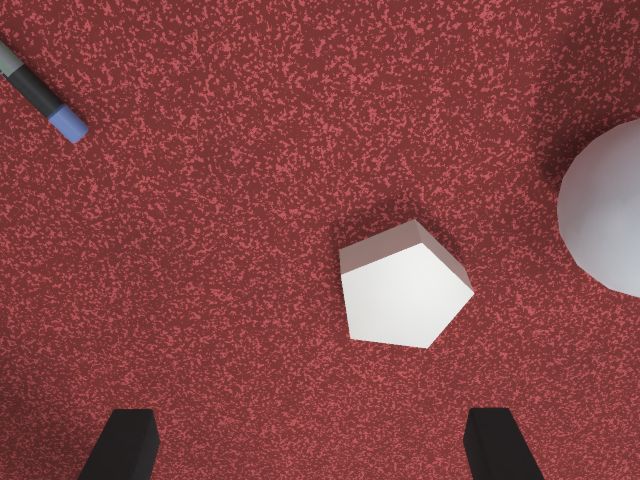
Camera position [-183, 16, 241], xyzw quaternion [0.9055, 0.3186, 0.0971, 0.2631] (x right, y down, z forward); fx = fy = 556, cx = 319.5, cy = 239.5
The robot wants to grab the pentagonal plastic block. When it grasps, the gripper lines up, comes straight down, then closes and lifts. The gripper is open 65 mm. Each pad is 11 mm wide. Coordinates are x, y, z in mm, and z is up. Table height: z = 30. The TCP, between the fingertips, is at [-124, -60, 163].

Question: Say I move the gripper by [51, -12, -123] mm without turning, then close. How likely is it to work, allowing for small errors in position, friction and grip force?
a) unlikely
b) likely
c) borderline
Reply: c

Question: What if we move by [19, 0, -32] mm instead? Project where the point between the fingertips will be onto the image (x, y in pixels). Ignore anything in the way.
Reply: [366, 358]

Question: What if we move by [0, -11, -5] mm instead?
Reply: [280, 434]

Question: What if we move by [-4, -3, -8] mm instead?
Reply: [287, 396]
